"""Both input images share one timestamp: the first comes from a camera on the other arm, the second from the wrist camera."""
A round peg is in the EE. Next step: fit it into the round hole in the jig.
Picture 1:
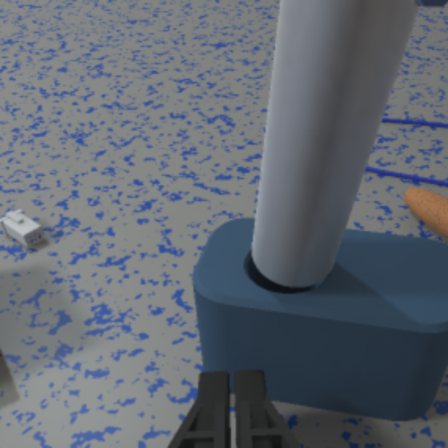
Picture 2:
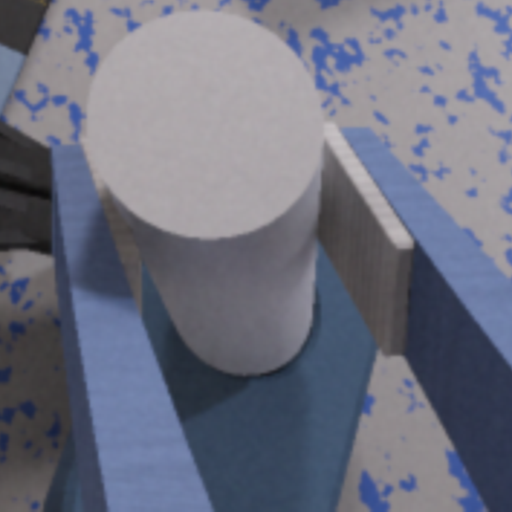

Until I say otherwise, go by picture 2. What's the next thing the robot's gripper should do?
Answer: Swing the round peg's rear end 14 degrees to the right and 2 degrees toward the top of the picture, pivoting on its tip. Shift the round peg 2.4 mm to the right and 0.8 mm toward the top of the picture. Then slide it straight in.
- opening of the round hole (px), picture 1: (287, 264)
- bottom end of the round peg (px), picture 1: (293, 252)
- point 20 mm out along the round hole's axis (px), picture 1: (290, 202)
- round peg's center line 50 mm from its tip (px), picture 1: (331, 83)
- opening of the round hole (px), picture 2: (246, 303)
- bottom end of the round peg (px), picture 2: (240, 301)
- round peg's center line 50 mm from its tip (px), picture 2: (227, 240)
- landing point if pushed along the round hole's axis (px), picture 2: (232, 308)
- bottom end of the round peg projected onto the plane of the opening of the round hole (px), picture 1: (292, 269)
